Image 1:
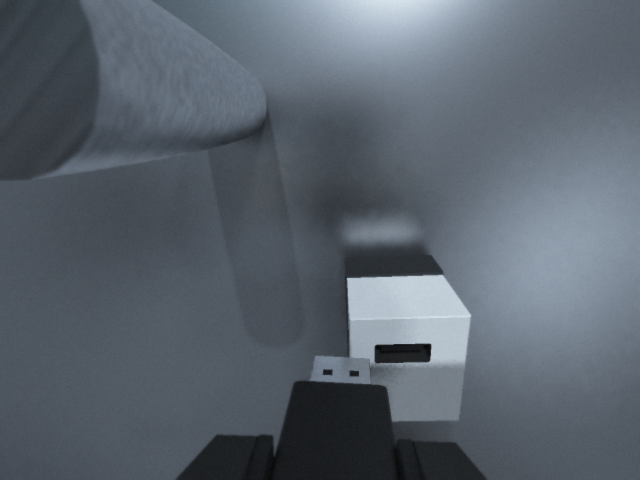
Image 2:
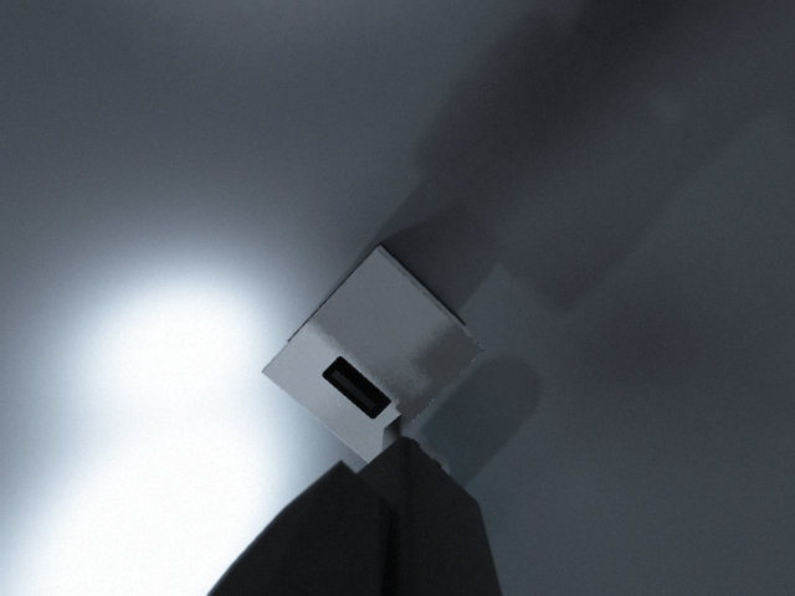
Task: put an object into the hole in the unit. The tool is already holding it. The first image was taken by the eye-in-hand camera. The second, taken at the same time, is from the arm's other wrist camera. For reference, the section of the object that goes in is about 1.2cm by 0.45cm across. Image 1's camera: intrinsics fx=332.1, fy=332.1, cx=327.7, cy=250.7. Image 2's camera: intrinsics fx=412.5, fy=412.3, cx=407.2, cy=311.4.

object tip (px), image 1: (341, 365)
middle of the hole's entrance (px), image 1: (402, 353)
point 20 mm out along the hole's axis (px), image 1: (424, 429)
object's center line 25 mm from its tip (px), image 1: (336, 468)
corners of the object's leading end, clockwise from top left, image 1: (314, 355), (369, 357), (368, 375), (314, 372)
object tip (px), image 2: (415, 443)
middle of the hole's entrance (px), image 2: (356, 388)
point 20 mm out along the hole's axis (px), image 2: (344, 443)
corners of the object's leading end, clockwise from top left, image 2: (382, 428), (401, 412), (447, 457), (429, 472)
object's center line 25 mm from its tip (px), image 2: (422, 565)
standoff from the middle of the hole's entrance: 3 mm
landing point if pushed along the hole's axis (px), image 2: (414, 435)
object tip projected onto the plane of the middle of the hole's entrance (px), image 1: (341, 356)
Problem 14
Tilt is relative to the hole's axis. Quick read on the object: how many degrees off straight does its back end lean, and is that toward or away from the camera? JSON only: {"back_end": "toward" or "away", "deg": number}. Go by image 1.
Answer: {"back_end": "toward", "deg": 5}
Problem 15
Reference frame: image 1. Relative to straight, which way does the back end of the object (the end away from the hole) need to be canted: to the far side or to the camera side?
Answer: Far side
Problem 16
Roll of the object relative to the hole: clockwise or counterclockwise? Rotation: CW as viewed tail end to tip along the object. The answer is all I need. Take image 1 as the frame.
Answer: clockwise
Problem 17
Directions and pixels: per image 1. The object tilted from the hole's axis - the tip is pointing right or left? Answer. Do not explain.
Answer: right
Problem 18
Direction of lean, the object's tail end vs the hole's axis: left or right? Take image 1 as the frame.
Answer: left
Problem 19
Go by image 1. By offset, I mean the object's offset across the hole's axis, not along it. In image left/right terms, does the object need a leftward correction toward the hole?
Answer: No
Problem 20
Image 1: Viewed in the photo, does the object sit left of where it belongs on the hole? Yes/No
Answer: Yes
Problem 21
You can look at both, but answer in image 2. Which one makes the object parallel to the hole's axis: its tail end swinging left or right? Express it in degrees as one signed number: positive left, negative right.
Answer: -1
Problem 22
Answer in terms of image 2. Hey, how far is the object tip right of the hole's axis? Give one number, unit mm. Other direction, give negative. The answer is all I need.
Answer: +11
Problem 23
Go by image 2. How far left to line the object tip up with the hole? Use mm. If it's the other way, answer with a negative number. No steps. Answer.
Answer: +11
